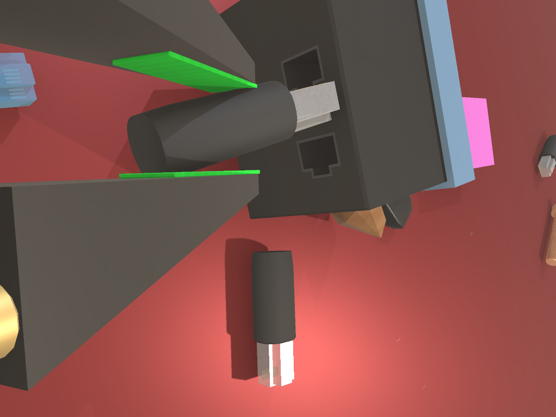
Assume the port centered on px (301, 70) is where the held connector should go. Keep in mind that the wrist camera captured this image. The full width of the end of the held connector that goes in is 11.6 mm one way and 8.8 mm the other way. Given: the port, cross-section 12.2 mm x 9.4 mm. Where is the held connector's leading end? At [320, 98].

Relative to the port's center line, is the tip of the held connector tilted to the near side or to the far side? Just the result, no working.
near side
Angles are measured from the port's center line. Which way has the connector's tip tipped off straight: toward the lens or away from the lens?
Toward the lens, by 3°.
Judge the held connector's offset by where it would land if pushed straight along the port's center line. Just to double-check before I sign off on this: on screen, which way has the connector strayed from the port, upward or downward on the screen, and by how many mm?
Downward, 7 mm
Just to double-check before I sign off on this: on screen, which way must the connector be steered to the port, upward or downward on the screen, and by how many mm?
Upward, 7 mm
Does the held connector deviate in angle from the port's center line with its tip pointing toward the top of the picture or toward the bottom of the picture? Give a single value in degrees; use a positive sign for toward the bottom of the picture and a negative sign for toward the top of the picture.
-8
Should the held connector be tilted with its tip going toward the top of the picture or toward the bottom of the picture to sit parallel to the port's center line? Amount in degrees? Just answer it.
8° down
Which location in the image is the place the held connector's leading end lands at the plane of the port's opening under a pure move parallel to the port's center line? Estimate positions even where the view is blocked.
[327, 98]
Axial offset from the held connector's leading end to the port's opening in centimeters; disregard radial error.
0.3 cm
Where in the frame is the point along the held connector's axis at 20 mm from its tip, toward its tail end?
[257, 116]
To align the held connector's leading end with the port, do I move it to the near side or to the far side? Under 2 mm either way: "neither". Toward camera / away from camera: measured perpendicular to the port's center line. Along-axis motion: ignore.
far side
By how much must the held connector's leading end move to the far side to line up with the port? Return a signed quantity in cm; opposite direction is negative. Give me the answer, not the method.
0.8
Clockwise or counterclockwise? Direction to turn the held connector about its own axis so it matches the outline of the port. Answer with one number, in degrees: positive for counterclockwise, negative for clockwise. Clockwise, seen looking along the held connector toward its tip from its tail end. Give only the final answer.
5
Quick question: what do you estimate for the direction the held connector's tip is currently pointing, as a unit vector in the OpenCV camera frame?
[0.74, -0.34, 0.58]
